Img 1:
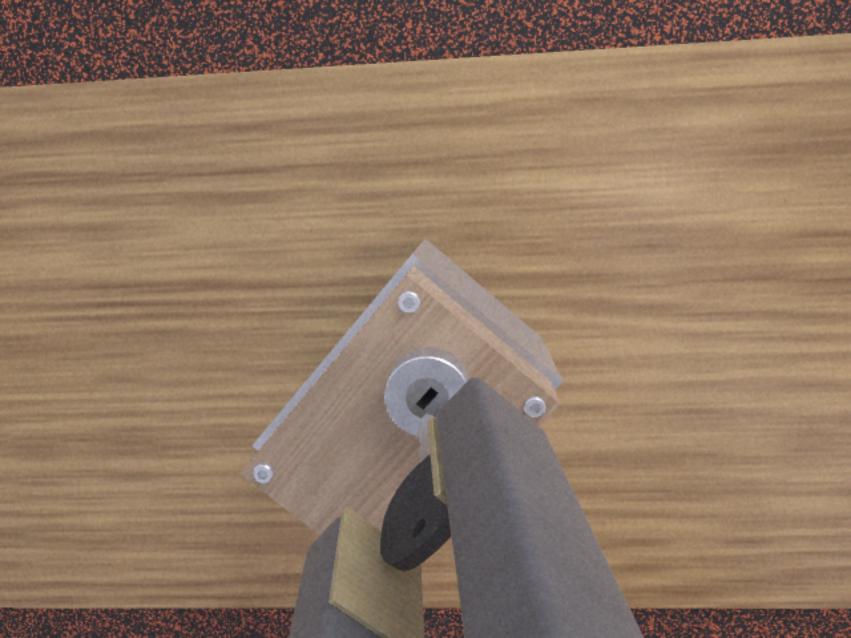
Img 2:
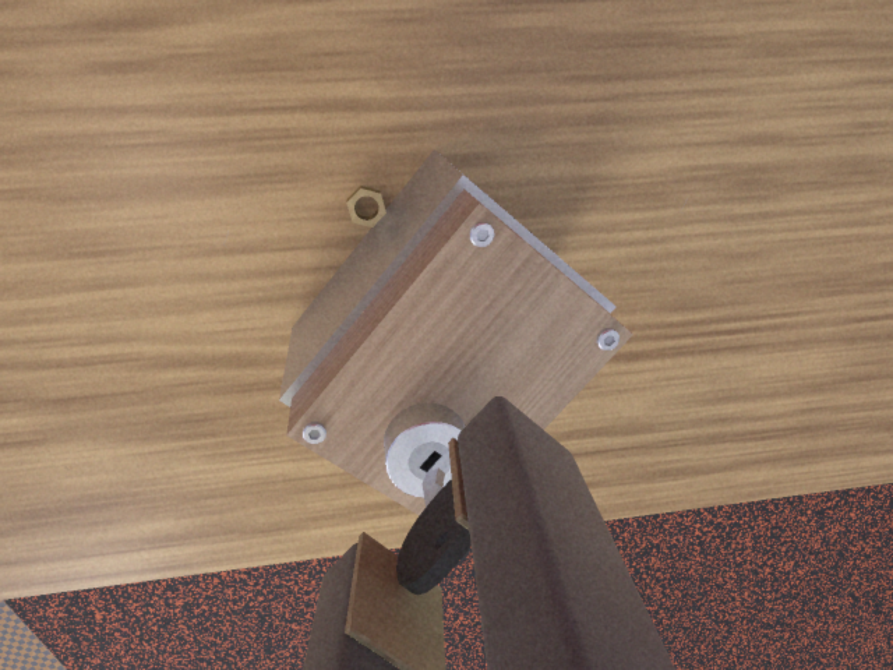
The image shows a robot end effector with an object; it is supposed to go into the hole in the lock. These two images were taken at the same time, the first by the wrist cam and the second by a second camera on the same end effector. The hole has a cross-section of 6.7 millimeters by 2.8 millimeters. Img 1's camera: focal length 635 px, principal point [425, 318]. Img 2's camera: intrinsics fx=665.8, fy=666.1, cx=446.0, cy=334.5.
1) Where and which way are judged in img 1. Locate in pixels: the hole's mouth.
[427, 398]
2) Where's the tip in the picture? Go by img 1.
[427, 418]
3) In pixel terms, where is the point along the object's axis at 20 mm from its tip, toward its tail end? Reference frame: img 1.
[426, 466]
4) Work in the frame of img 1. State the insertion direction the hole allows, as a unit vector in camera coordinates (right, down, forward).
[0.07, -0.20, 0.98]
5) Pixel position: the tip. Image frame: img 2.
[432, 473]
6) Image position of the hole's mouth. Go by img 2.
[430, 461]
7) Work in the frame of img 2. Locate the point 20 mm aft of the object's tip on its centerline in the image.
[438, 503]
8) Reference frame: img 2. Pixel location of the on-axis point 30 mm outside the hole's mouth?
[446, 532]
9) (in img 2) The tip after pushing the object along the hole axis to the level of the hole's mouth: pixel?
[428, 454]
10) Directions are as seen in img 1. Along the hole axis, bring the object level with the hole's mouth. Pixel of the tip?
[429, 406]
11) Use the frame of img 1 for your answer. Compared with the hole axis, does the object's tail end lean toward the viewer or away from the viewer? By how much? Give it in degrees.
away, 13 degrees
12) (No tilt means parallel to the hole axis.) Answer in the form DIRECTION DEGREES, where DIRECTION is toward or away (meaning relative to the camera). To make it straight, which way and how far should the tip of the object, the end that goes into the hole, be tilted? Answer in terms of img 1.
away 13
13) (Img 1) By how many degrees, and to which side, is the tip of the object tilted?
5° to the left
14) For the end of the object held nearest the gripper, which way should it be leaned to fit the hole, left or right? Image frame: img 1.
left
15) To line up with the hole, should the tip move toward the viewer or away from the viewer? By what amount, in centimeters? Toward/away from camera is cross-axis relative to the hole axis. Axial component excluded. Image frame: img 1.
toward, 0.23 cm
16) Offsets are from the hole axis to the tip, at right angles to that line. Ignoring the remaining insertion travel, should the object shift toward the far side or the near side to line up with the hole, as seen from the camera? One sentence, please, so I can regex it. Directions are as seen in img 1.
It should shift toward the near side.
